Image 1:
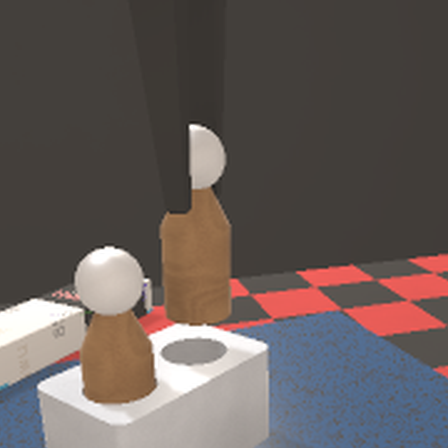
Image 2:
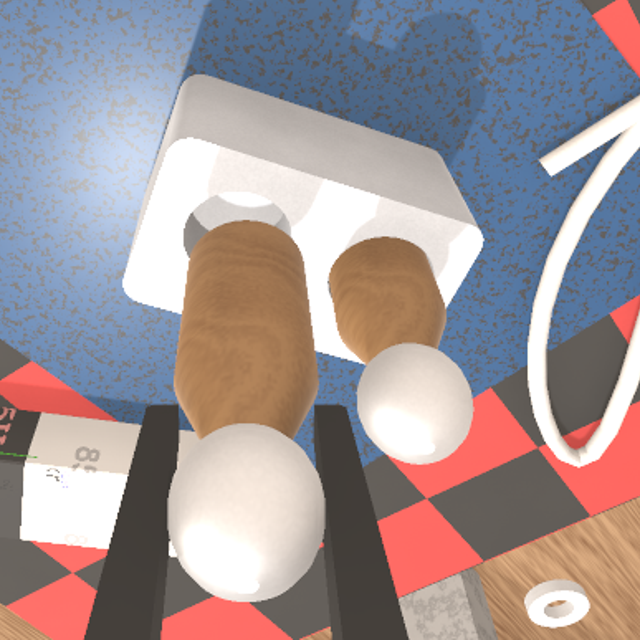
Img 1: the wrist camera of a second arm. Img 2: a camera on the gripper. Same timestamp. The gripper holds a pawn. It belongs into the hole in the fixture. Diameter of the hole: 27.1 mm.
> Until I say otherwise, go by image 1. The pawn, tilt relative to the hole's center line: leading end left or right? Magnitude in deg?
1.1° left
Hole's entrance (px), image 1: [193, 350]
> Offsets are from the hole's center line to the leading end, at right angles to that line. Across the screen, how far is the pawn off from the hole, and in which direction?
2.5 mm to the right
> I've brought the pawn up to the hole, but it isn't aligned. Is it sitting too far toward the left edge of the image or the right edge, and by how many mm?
The right edge, 2.5 mm
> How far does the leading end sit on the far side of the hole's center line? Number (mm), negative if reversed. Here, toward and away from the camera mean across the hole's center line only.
-3.6
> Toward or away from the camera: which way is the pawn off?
Toward the camera
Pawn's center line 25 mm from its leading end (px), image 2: [246, 345]
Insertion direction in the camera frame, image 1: [0.02, 0.94, 0.34]
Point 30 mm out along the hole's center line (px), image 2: [236, 319]
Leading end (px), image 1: [198, 313]
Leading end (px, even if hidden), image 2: [246, 268]
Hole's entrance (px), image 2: [237, 239]
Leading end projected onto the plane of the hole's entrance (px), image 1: [200, 354]
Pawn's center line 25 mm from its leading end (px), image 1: [196, 252]
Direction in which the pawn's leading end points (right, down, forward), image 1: [0.00, 0.94, 0.35]
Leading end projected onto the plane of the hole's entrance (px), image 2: [246, 225]
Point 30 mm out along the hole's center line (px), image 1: [189, 280]
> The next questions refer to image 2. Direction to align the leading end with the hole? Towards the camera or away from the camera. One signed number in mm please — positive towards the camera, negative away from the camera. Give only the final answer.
-3.9
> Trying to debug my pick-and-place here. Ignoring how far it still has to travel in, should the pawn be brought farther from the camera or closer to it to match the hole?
Farther
